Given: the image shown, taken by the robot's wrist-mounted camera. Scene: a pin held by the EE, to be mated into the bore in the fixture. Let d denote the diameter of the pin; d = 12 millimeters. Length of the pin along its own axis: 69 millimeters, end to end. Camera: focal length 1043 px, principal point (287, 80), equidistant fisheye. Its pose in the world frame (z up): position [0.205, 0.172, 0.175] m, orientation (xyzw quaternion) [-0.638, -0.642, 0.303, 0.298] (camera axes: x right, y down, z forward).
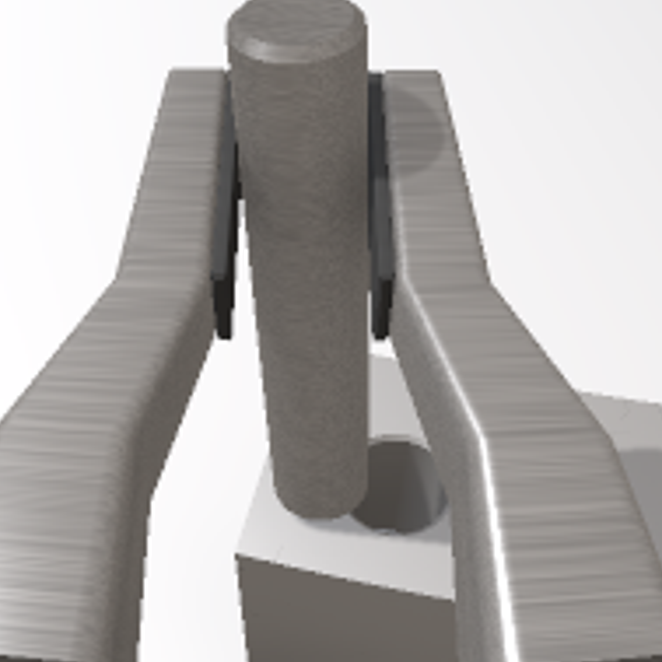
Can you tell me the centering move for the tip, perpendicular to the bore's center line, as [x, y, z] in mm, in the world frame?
[-0.6, 9.8, 0.0]

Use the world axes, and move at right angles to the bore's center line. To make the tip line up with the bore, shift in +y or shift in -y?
+y

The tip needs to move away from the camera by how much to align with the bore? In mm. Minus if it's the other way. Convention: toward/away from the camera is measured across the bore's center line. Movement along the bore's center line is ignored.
1.8

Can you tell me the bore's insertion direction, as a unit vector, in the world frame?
[0.00, 0.00, -1.00]

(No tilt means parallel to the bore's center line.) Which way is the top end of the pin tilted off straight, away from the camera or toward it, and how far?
Away from the camera, 5 degrees

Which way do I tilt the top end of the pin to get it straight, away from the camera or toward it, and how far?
Toward the camera, 5 degrees

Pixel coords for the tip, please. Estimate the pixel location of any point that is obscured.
(321, 486)

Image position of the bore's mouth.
(396, 483)

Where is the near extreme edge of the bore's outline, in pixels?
(392, 531)

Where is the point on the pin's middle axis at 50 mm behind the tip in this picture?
(305, 189)

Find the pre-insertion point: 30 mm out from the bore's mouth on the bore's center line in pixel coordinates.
(418, 351)

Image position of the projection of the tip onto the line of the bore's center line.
(397, 481)

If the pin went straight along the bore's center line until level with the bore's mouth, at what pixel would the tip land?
(321, 488)

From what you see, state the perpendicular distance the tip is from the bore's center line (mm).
9.8 mm
